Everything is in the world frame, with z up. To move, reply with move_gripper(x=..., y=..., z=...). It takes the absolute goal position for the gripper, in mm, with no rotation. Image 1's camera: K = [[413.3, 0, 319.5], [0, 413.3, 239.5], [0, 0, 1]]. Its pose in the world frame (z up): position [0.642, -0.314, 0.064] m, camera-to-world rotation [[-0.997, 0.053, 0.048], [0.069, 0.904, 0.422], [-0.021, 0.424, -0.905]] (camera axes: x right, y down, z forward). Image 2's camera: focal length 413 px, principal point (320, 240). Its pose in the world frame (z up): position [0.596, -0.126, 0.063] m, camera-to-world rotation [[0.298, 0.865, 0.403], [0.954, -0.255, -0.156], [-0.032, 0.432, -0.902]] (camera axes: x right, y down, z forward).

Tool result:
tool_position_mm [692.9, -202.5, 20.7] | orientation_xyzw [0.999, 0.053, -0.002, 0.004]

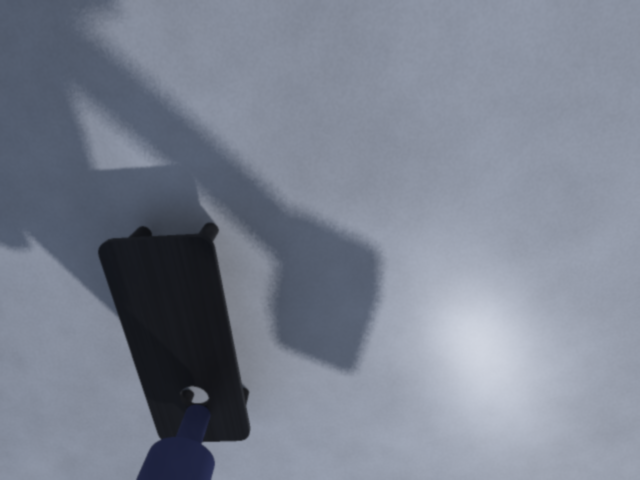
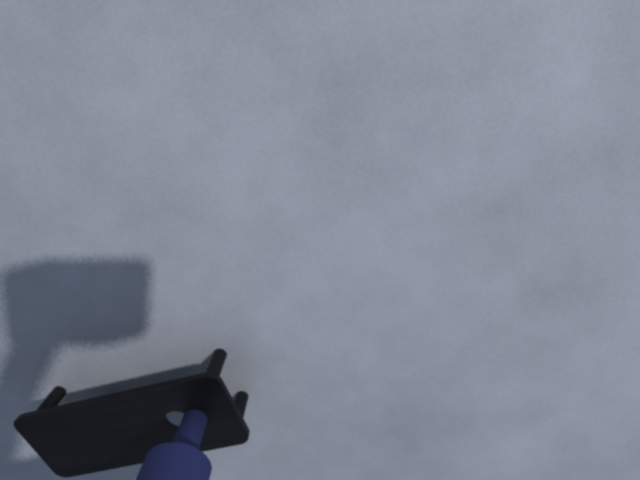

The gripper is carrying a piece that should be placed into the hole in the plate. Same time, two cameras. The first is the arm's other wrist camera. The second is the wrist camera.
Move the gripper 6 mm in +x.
move_gripper(x=698.9, y=-202.5, z=20.7)
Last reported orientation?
[0.999, 0.053, -0.002, 0.004]
